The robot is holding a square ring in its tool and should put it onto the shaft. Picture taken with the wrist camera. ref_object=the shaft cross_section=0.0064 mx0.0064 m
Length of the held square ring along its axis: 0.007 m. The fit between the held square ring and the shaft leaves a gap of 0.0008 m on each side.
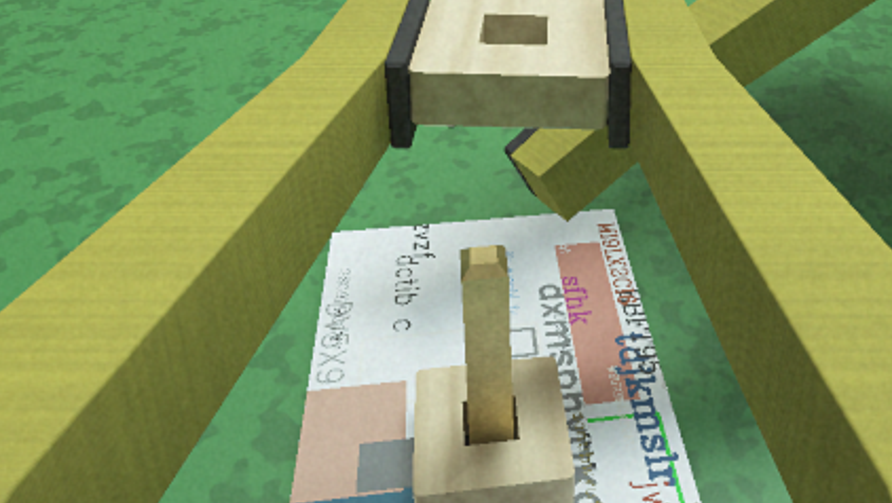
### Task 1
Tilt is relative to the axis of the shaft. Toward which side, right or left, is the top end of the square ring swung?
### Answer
right
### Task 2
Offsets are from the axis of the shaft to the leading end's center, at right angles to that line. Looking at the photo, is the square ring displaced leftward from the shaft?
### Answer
No
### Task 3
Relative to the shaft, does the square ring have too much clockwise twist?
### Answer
Yes.
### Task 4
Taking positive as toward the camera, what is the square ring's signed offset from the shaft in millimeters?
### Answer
+1.2 mm
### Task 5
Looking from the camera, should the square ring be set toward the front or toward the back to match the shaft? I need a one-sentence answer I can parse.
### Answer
It should be set toward the back.
